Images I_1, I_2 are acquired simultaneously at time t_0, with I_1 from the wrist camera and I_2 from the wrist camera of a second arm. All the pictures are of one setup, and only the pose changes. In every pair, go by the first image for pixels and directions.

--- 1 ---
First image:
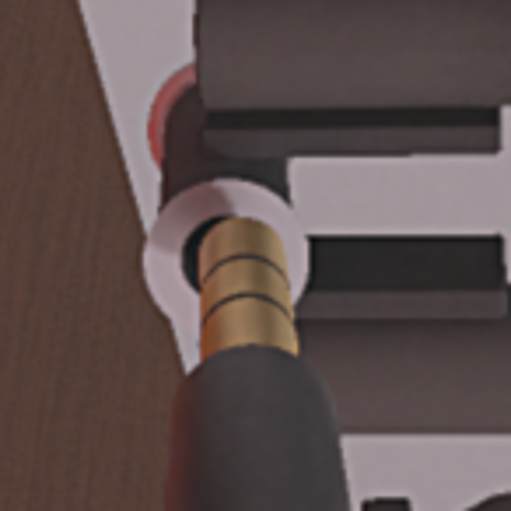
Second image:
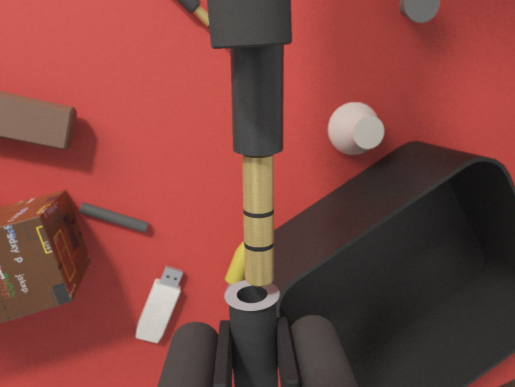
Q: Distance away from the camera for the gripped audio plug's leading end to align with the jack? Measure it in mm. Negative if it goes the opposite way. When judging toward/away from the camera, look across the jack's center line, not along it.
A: 2

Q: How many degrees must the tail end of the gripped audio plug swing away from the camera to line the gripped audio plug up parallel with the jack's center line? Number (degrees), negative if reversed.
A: 1

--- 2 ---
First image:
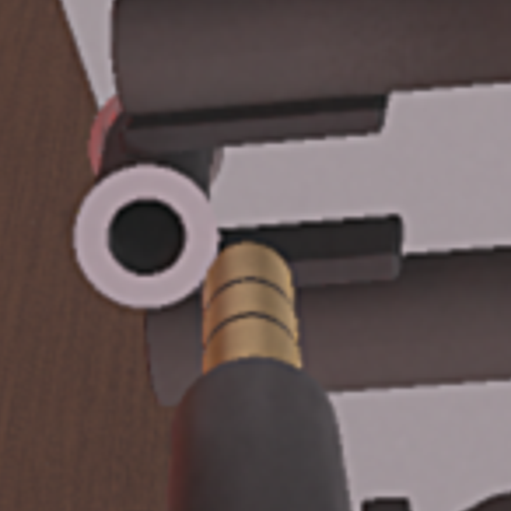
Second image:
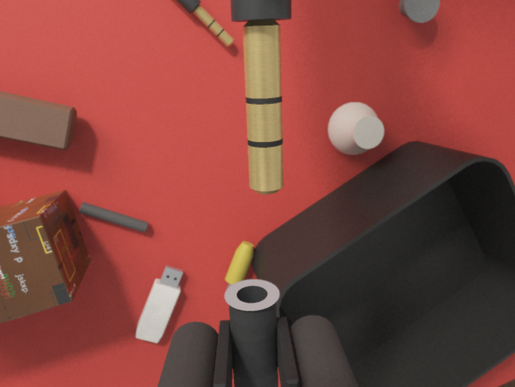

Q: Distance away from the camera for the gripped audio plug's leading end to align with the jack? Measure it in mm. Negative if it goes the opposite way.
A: 5

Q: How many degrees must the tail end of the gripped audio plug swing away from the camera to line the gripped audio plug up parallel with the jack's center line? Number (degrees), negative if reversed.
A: 0

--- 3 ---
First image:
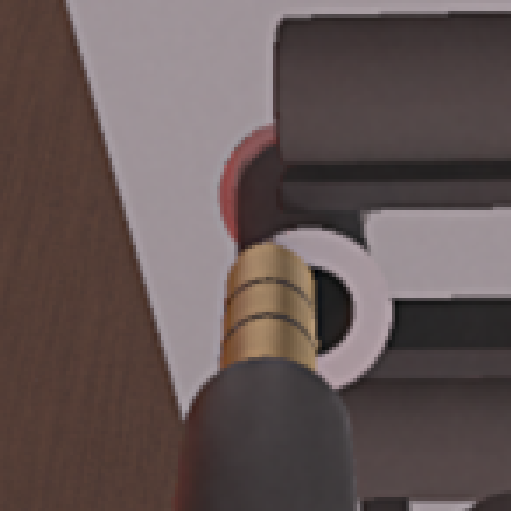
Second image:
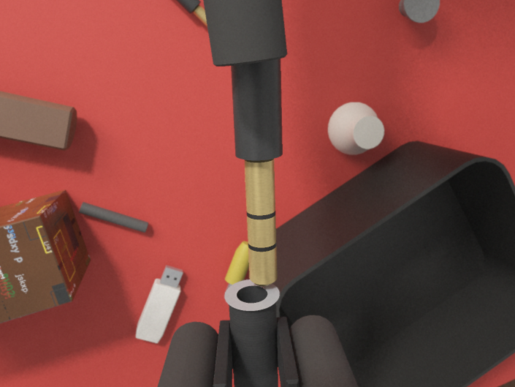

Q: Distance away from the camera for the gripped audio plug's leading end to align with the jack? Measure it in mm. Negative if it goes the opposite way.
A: 3

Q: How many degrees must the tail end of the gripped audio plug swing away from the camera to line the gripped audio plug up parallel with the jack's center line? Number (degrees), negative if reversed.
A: 0

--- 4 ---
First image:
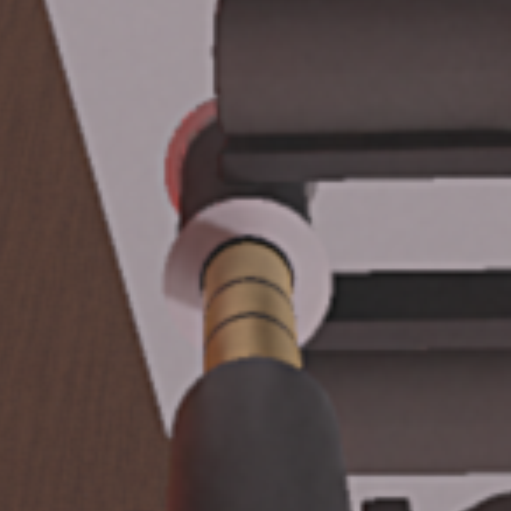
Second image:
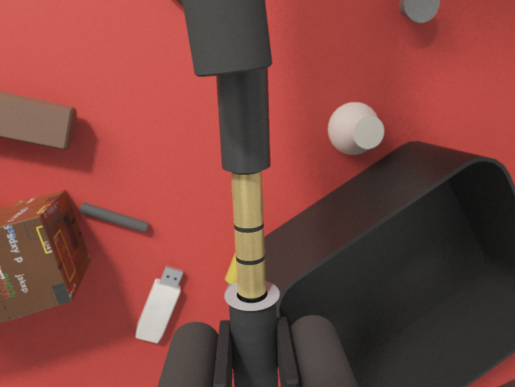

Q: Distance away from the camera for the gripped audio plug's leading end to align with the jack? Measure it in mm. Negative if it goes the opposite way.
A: 0

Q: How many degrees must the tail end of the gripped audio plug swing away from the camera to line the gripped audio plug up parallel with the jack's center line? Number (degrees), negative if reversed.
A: 0
